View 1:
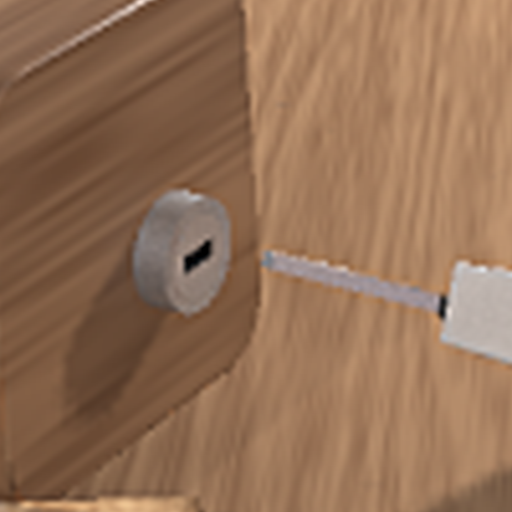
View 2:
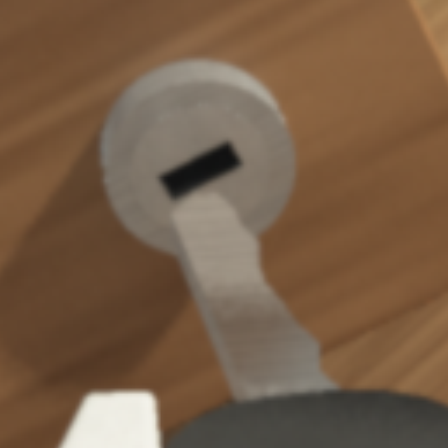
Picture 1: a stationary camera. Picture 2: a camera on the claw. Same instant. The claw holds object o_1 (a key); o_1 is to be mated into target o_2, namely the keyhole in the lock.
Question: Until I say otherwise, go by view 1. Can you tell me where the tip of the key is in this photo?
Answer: [265, 258]

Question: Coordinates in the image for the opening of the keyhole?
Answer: [198, 256]

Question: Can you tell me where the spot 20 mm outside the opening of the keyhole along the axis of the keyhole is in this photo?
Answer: [312, 282]

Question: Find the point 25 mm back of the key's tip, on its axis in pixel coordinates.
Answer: [418, 297]

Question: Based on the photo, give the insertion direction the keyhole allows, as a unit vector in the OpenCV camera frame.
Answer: [-0.86, -0.14, 0.49]

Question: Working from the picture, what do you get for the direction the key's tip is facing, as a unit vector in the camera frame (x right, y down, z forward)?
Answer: [-0.90, -0.18, 0.40]

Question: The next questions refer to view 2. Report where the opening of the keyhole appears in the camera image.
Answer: [200, 170]

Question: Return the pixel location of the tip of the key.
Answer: [204, 206]

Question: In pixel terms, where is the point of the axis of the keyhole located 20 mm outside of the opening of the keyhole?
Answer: [229, 272]

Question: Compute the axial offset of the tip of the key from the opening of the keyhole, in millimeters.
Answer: 12.0 mm

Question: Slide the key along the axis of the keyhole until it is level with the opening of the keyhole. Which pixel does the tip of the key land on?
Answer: [189, 151]

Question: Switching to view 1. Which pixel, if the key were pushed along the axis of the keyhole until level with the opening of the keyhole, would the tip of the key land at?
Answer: [197, 242]

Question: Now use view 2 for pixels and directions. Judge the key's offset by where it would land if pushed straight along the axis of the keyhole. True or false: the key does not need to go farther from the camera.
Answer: False

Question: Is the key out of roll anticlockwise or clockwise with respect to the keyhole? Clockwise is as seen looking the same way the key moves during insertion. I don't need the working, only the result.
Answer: clockwise

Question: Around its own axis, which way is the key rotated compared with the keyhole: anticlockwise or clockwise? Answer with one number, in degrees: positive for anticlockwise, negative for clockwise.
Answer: -28

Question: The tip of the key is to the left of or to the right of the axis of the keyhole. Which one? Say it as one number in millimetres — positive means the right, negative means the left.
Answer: -0.5

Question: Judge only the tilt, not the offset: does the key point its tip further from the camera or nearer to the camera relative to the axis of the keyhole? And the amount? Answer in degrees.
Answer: nearer, 3 deg

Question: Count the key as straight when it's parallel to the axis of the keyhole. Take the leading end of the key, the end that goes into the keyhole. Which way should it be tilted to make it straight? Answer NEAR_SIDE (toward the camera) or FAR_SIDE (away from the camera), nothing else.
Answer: FAR_SIDE

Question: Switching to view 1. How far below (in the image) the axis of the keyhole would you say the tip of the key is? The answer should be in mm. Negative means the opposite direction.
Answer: -1.9

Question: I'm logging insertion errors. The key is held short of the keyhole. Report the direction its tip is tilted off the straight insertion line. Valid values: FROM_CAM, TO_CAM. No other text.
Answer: TO_CAM

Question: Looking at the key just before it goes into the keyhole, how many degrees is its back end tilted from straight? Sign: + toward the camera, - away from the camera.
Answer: -5°
